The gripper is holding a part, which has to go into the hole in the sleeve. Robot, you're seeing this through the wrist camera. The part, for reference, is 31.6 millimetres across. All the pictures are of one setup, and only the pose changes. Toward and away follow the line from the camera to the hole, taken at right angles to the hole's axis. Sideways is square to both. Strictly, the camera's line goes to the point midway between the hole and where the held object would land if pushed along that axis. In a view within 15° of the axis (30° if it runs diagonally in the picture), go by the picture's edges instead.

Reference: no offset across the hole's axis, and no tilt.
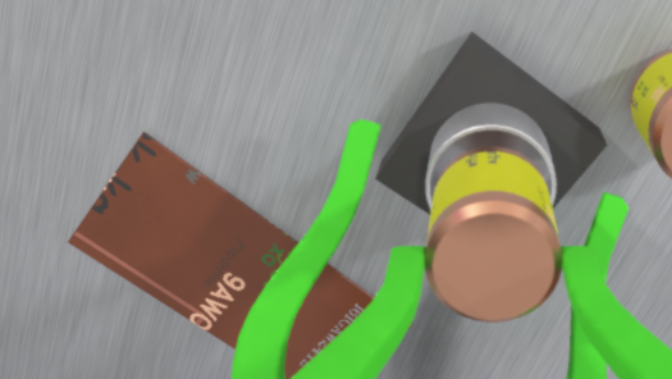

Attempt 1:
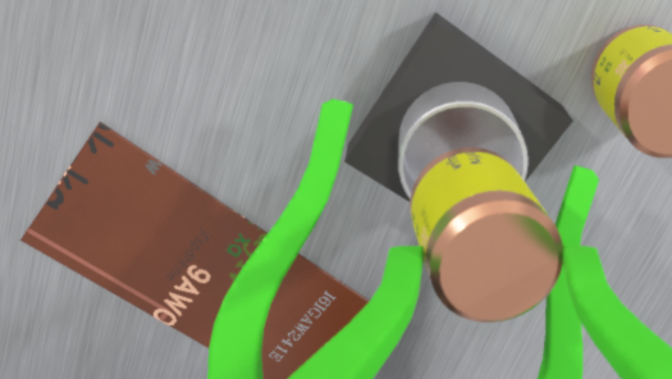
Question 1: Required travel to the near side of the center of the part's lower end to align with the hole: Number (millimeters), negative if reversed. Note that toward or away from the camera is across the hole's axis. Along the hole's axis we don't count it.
4.8

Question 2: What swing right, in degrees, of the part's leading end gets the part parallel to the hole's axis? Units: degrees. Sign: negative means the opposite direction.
7

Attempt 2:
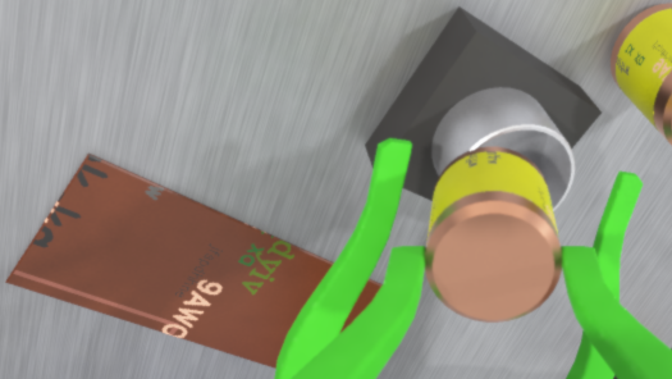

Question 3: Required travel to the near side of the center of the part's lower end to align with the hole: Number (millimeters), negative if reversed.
-3.7

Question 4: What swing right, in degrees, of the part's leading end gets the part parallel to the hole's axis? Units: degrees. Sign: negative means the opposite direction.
-9

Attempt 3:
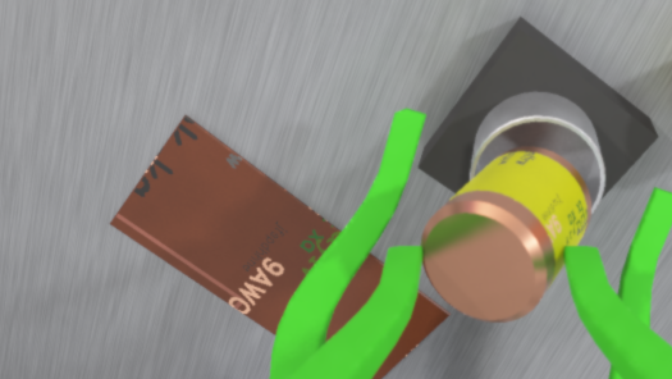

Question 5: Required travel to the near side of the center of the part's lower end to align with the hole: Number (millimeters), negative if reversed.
3.0

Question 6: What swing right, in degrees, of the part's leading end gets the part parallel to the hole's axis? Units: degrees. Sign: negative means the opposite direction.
-21

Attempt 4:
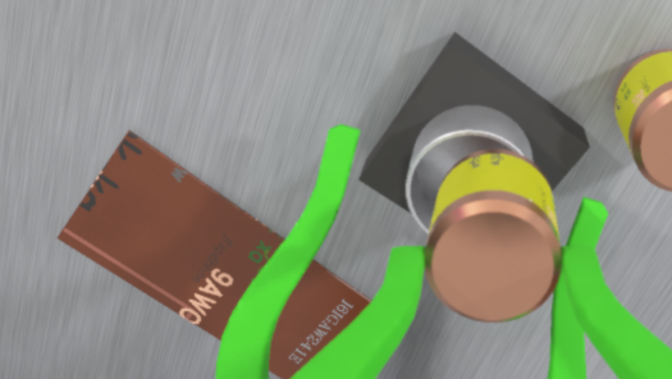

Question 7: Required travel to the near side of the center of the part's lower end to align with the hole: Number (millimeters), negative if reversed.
-0.7

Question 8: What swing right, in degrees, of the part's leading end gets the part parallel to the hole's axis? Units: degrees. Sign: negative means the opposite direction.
-1

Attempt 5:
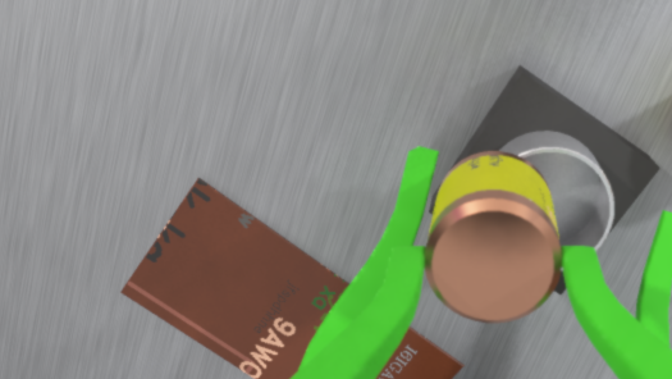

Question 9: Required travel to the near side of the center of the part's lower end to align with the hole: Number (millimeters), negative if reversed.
-6.1

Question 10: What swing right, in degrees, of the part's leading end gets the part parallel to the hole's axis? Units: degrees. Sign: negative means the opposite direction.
-2

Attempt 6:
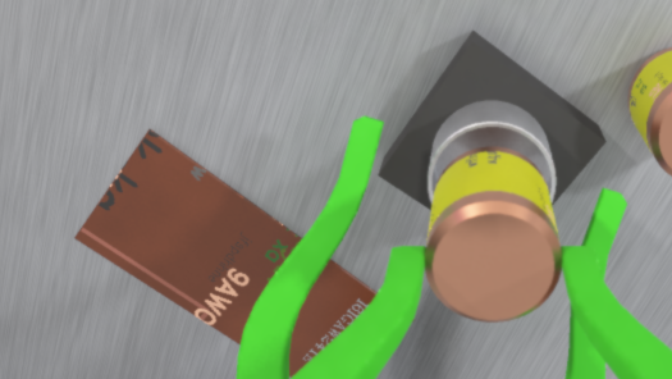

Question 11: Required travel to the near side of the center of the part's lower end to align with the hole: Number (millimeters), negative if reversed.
-0.4

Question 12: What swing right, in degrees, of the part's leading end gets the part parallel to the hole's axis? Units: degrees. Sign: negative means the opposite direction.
0

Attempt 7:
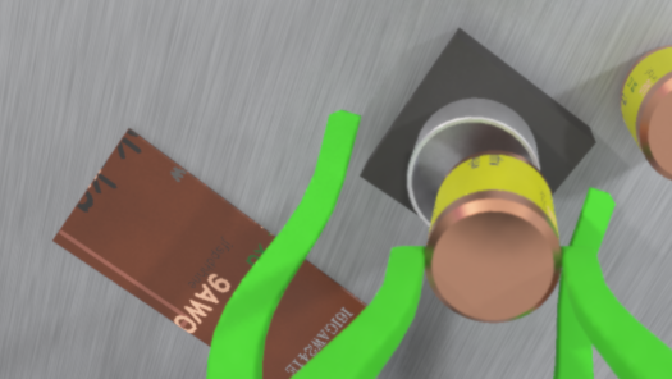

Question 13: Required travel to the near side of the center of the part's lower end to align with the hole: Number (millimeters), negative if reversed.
4.4

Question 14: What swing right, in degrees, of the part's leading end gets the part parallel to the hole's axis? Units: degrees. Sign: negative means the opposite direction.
0
